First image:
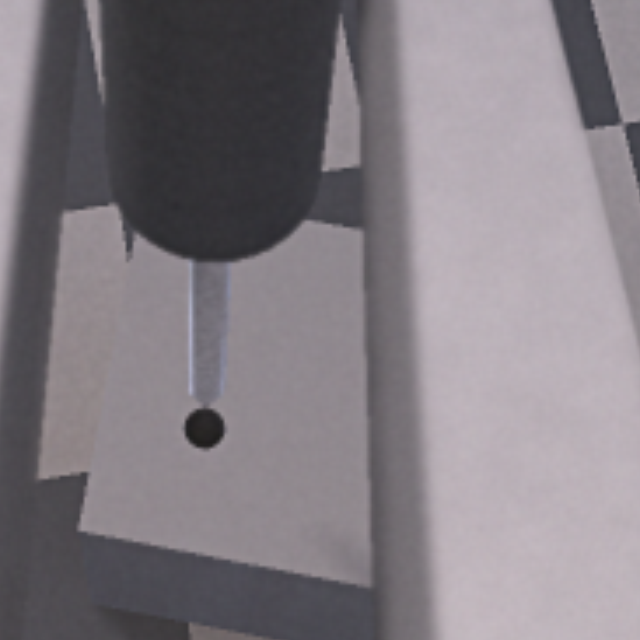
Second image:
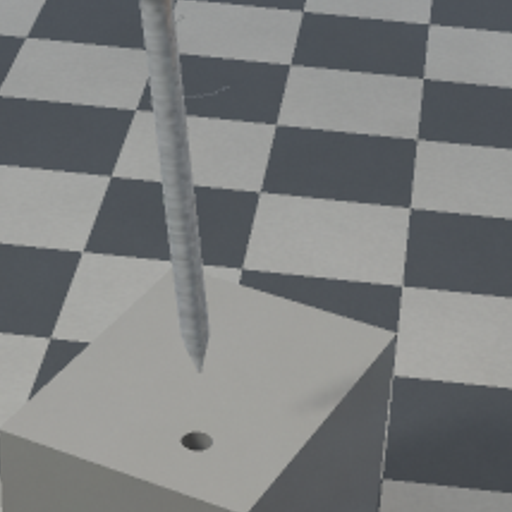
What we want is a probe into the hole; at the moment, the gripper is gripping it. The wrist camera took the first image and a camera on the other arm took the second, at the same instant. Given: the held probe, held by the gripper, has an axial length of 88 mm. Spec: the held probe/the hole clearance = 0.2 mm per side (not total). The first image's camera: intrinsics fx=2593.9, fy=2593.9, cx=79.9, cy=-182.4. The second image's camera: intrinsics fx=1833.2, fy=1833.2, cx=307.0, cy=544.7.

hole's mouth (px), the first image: [204, 428]
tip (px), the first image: [205, 404]
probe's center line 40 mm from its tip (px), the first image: [215, 105]
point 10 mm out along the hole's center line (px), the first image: [206, 392]
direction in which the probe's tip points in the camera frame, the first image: [0.03, 0.54, 0.84]
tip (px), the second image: [199, 371]
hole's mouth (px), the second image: [197, 441]
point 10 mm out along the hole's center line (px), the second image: [200, 335]
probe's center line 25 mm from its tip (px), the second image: [163, 64]
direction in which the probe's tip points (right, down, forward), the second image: [0.06, 0.79, 0.60]
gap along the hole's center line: 6.7 mm
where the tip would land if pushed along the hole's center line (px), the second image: [197, 441]
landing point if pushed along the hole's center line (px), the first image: [204, 428]
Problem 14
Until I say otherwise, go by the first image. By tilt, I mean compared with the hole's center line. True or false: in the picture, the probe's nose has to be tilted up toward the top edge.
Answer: True
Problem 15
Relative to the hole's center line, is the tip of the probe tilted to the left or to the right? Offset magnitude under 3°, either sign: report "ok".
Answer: ok
